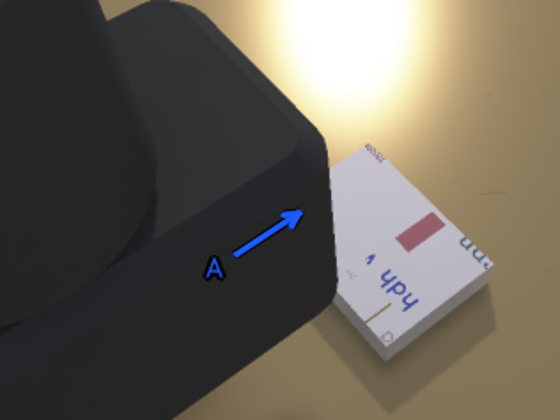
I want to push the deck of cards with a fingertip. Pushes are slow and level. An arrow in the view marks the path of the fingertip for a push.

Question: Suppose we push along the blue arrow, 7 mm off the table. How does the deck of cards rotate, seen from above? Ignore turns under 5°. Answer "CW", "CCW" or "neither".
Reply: CW
